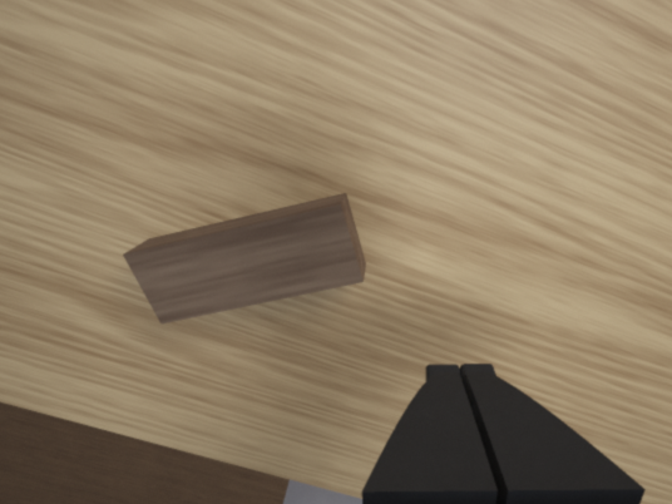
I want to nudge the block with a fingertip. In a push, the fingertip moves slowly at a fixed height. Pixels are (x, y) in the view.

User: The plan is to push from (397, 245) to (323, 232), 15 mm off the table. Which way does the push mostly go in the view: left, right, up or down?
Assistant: left

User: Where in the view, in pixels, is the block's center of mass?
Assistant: (252, 259)

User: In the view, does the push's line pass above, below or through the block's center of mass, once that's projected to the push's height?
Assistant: Above it

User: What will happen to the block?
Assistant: It slides, and turns counterclockwise by about 10° (seen from above).
